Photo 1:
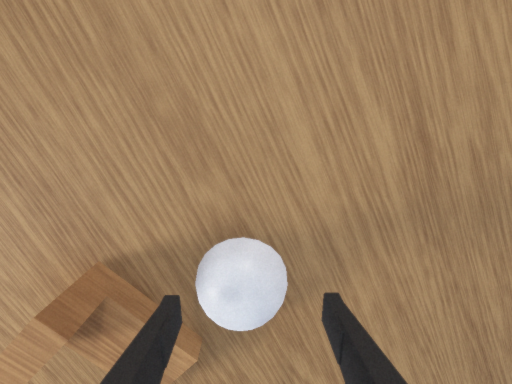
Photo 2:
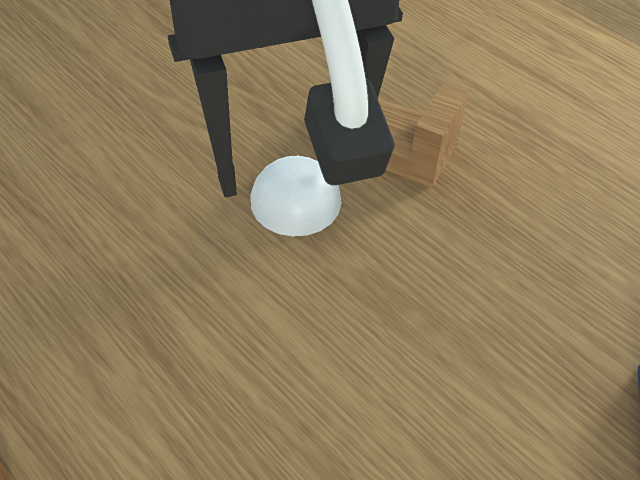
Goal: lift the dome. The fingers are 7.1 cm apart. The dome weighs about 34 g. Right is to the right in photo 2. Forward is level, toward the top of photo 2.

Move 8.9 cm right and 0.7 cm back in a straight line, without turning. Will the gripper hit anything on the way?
No
